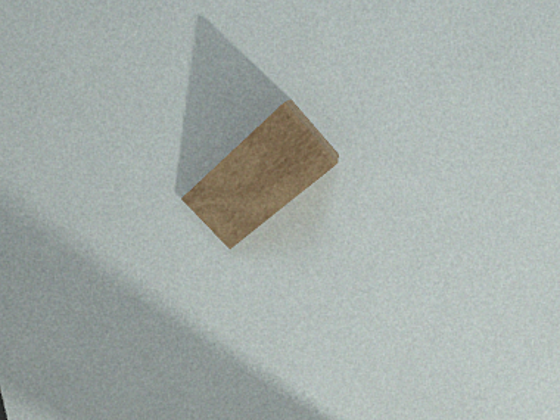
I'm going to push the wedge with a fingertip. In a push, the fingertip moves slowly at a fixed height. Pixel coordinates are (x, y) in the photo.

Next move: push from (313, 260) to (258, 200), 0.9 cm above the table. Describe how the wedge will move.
It slides, and turns clockwise by about 20° (seen from above).
